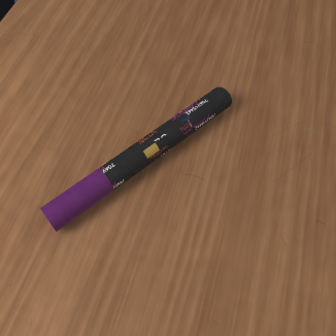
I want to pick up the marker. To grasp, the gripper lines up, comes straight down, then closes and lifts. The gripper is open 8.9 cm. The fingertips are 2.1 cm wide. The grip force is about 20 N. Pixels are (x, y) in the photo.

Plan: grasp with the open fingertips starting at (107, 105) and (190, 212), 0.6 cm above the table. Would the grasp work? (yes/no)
yes
